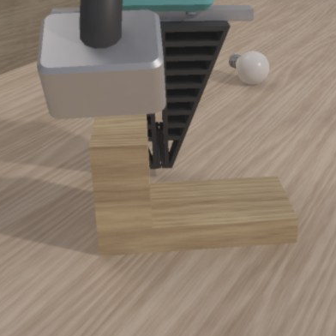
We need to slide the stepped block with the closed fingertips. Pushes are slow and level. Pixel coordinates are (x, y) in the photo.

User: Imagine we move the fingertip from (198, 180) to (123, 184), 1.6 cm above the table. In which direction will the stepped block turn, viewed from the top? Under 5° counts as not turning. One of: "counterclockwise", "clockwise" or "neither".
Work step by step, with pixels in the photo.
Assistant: In the photo, it goes mostly left.
The center of mass is at (163, 192).
The push's line passes above the center of mass.
Pushing left, above the center of mass, turns it counterclockwise.
Answer: counterclockwise
